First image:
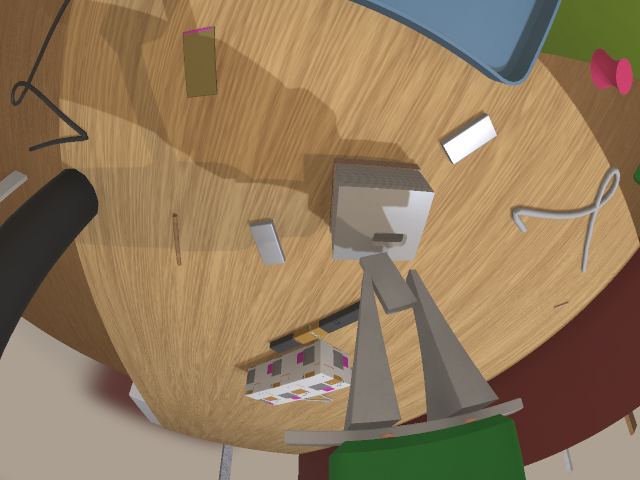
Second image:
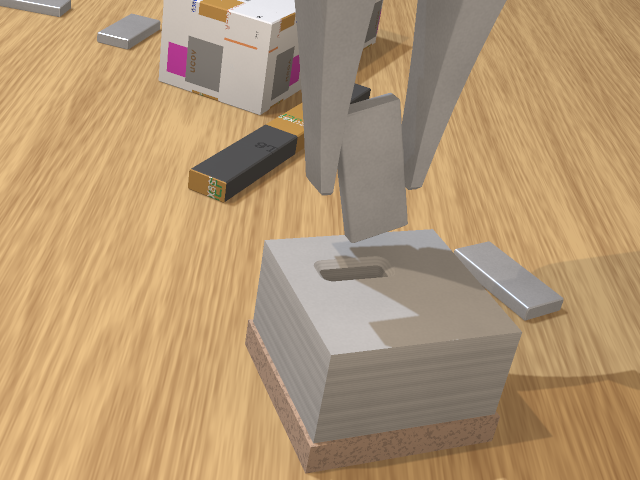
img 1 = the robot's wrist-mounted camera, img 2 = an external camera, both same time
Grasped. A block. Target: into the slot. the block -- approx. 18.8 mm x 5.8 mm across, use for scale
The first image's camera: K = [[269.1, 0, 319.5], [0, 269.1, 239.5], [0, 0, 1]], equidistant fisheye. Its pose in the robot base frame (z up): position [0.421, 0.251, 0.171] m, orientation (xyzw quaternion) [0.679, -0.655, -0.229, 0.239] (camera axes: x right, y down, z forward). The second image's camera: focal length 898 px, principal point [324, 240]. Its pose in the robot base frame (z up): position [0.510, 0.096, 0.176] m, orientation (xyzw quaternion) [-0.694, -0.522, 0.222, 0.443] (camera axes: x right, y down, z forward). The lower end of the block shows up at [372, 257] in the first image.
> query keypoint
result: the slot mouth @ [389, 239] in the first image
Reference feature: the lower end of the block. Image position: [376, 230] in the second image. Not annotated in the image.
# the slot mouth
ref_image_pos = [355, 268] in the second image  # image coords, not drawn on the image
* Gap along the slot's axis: 6.2 mm
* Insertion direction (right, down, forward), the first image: [0.00, -0.62, 0.78]
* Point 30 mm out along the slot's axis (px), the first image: [399, 273]
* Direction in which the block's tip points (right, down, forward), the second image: [0.10, 0.81, 0.58]

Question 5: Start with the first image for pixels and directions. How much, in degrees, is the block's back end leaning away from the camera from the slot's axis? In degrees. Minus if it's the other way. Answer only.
7

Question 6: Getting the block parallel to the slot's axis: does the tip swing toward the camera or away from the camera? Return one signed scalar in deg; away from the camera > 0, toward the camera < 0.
7

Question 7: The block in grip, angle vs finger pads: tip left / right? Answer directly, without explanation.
Left
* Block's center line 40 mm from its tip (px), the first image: [401, 305]

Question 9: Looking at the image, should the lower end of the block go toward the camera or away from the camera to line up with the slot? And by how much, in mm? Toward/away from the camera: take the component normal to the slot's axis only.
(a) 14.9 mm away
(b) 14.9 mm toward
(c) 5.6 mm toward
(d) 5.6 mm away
c
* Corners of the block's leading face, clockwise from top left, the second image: [345, 235], [399, 217], [407, 225], [352, 243]

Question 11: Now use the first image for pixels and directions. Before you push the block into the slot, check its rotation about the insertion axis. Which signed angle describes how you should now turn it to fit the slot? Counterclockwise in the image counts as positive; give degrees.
-2°

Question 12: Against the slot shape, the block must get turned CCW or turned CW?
CW

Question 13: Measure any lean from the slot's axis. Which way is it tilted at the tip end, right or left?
left

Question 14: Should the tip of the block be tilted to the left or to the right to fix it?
The tip should be tilted to the right.
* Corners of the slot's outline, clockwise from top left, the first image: [374, 234], [404, 235], [402, 244], [373, 243]
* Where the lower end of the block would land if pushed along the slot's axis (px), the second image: [372, 247]

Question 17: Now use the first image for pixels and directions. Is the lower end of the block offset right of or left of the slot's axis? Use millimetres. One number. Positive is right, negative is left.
-13.0

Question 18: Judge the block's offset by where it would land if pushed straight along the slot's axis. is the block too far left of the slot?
yes
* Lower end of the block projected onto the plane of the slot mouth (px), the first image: [371, 251]
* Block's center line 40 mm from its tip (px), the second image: [365, 110]
